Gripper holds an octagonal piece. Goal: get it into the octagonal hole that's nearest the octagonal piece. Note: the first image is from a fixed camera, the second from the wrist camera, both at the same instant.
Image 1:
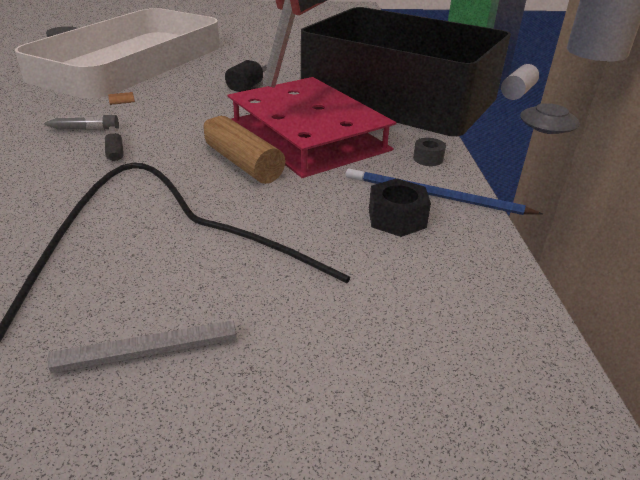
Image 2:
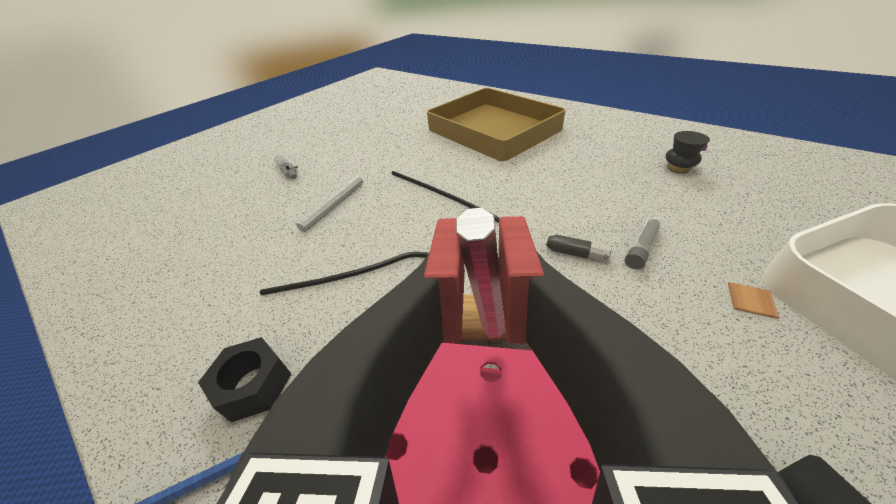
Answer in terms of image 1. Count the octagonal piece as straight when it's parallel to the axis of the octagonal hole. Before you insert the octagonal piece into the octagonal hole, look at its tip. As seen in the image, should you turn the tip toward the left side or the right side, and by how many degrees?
The right side, 17 degrees

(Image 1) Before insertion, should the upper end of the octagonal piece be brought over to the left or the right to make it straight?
left

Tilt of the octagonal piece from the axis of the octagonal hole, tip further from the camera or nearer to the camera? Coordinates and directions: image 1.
Nearer

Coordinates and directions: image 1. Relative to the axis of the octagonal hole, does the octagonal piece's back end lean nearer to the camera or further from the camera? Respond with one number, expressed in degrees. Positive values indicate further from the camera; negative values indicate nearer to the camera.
+6

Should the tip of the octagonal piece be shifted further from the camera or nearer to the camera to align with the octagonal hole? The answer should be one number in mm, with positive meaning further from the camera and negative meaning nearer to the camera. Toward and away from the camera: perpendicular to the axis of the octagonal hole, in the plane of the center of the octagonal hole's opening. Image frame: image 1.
+3.1

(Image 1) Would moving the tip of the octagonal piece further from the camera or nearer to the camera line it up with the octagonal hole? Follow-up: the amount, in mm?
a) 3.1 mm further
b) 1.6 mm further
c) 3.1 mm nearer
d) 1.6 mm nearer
a
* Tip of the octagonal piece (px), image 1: (269, 85)
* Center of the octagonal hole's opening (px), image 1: (278, 116)
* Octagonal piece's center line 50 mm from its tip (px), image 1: (286, 22)
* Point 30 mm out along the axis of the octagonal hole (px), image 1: (277, 81)
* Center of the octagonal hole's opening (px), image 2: (490, 371)
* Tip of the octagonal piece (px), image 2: (494, 327)
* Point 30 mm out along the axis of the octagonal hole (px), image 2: (491, 339)
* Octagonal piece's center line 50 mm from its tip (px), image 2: (486, 285)
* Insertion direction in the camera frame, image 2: [0.07, 0.73, 0.68]
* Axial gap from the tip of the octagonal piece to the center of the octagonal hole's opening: 28.4 mm
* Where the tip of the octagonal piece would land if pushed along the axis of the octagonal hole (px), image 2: (493, 358)
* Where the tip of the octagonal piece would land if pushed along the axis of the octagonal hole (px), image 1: (270, 118)
